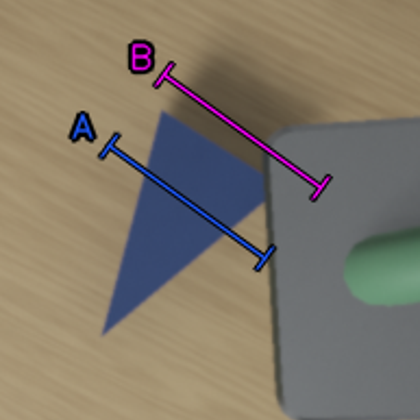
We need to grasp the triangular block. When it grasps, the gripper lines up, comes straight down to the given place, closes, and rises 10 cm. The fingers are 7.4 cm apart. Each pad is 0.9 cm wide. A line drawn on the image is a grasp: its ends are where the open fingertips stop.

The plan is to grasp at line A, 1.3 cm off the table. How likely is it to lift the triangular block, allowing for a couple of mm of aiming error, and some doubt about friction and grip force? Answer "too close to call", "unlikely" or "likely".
likely
